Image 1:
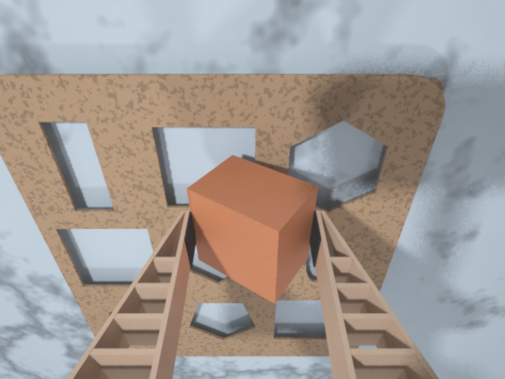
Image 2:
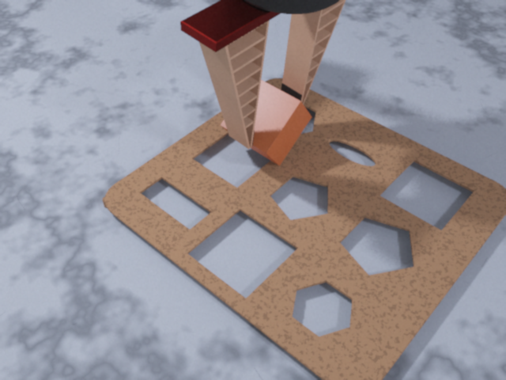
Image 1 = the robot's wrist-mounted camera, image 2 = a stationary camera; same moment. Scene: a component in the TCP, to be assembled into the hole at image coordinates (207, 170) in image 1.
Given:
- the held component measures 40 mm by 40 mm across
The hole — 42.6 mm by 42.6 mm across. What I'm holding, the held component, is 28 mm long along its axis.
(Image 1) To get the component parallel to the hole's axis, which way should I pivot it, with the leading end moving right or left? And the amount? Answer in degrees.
Left, 34°

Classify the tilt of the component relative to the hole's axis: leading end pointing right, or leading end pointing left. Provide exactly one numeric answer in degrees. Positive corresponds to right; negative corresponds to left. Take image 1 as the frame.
+34

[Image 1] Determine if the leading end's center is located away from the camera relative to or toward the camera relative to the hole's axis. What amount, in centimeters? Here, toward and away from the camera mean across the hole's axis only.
Away, 0.83 cm

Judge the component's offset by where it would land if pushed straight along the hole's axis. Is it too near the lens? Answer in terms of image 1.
No

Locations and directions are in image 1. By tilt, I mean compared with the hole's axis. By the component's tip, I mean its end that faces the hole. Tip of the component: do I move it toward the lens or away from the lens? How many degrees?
Away from the lens, 5°
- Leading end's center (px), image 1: (271, 207)
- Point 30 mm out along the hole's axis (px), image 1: (198, 214)
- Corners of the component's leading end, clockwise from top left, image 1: (232, 154), (318, 186), (308, 257), (236, 222)
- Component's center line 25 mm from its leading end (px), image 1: (237, 242)
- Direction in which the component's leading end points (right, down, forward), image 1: [0.57, -0.52, 0.64]
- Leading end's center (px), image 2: (273, 128)
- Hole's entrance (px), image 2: (235, 156)
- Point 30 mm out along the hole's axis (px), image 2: (234, 123)
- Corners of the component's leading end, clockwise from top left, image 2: (266, 92), (311, 117), (279, 165), (235, 138)
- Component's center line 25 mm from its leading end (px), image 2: (261, 115)
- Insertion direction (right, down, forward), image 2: [0.00, 0.70, 0.72]
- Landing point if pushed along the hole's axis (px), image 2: (272, 142)
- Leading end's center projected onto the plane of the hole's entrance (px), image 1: (270, 189)
